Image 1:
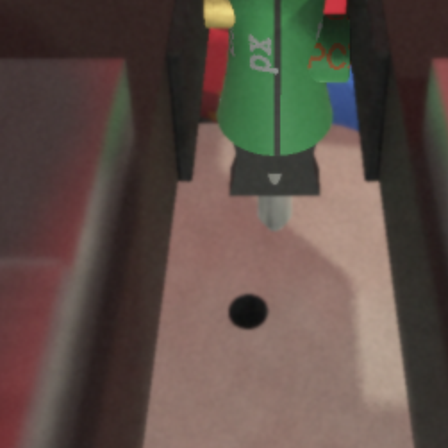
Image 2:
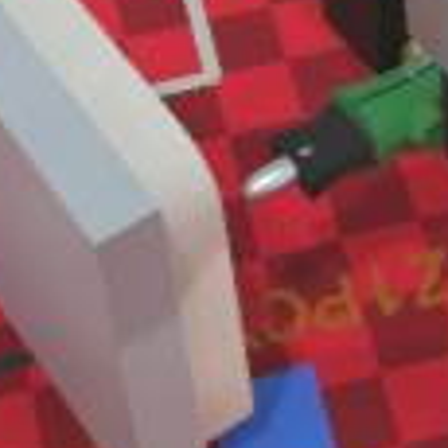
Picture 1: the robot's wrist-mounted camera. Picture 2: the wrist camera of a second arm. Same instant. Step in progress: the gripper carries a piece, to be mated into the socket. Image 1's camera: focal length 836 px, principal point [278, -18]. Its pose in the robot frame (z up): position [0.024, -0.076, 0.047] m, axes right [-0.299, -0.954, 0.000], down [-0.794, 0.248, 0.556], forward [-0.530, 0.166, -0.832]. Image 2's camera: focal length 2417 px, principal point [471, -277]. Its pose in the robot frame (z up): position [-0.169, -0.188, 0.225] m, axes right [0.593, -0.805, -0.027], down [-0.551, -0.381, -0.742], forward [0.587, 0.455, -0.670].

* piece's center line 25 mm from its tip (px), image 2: [413, 97]
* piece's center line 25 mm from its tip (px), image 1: [275, 41]
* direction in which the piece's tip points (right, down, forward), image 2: [-0.81, 0.41, -0.42]
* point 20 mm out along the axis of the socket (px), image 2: [301, 119]
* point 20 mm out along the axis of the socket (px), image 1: [244, 185]
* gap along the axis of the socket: 9.6 mm
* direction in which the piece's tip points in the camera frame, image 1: [0.00, 0.83, 0.56]

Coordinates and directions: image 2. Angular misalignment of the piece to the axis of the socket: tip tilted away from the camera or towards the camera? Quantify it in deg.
0°
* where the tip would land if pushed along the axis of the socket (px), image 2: [177, 235]
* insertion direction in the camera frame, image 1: [0.00, 0.83, 0.56]
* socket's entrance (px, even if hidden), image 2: [160, 199]
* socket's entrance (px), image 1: [248, 311]
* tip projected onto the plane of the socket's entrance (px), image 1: [274, 280]

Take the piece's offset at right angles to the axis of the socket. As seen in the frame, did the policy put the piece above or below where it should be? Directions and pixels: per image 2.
Below

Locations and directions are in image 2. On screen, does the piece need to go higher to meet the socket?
Yes
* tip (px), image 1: [274, 224]
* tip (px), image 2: [245, 195]

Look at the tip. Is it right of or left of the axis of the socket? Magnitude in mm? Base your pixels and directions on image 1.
right, 3.0 mm
